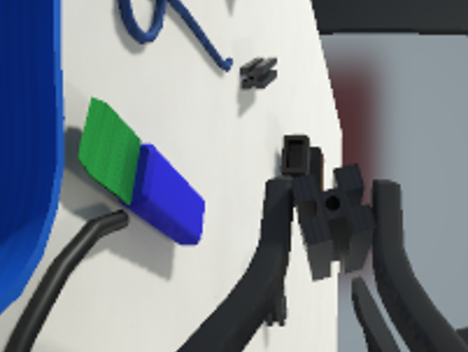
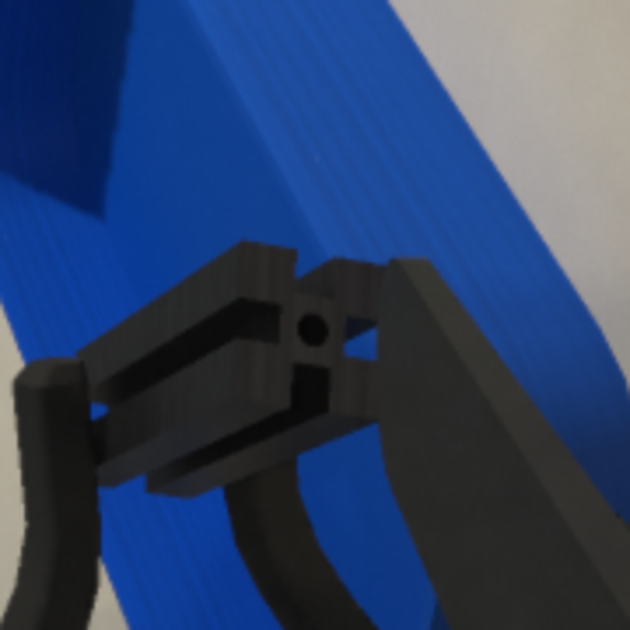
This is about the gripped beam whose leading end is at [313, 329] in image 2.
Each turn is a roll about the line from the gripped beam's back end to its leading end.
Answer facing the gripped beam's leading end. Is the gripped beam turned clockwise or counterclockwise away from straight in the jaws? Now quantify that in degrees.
Clockwise, 16°
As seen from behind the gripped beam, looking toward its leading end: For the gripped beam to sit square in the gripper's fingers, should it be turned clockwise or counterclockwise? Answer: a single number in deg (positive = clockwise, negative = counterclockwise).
16
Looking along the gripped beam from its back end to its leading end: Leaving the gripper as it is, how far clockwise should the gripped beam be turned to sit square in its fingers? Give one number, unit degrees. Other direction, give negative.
16
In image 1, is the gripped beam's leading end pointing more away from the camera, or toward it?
Away
